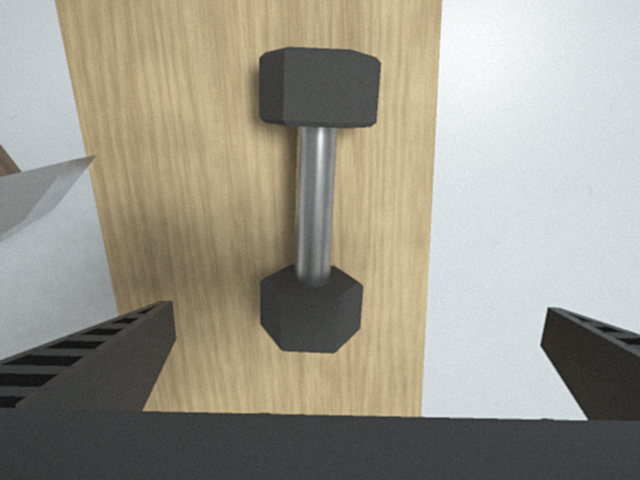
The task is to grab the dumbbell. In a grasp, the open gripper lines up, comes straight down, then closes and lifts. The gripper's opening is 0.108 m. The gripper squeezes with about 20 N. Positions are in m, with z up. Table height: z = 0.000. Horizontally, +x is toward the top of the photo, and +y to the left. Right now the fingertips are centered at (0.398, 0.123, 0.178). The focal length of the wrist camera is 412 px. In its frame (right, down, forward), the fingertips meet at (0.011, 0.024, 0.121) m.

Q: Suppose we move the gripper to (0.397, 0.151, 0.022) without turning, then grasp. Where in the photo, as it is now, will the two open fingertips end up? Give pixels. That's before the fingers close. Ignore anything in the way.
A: (214, 204) and (379, 206)

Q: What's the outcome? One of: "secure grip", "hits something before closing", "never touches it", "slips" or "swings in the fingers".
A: secure grip

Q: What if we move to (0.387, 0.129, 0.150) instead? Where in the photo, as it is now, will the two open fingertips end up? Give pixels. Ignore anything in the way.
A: (188, 308) and (483, 314)

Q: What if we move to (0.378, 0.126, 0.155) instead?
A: (193, 338) and (491, 344)

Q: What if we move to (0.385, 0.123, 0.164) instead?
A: (193, 334) and (516, 340)

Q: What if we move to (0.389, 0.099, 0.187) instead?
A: (250, 363) and (639, 370)
